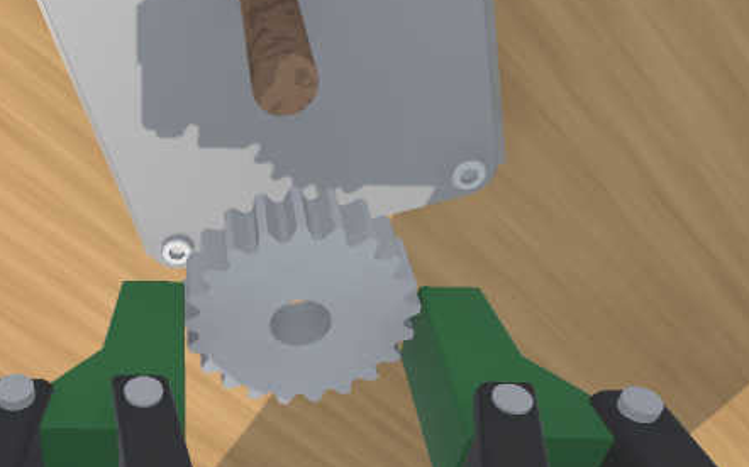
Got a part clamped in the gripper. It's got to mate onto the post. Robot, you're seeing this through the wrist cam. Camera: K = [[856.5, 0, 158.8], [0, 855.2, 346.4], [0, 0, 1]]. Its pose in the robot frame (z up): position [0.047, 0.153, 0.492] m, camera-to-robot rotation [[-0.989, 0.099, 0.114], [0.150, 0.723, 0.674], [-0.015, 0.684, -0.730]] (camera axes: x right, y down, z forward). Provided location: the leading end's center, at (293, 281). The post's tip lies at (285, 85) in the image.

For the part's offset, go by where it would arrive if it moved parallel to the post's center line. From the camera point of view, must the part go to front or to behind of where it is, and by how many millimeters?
To front, 30.1 mm
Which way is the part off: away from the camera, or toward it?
away
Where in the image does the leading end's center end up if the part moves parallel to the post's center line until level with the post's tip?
(292, 273)
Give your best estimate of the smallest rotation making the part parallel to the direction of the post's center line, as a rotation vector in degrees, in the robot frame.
[0, 0, 0]
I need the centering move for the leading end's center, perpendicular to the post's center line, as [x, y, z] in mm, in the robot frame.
[-0.4, -30.3, 0.0]
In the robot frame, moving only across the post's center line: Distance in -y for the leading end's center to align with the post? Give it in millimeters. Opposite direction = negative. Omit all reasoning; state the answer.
30.3
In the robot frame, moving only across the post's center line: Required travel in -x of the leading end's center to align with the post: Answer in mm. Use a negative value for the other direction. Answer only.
0.4
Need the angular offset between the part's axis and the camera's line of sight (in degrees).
39°
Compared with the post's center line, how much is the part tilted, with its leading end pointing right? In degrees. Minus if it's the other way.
0
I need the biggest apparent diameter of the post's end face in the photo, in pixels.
68 px
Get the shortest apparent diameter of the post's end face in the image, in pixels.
60 px
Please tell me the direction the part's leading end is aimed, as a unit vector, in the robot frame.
[0.00, 0.00, -1.00]
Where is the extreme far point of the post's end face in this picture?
(290, 115)
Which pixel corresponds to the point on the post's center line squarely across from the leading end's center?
(286, 93)
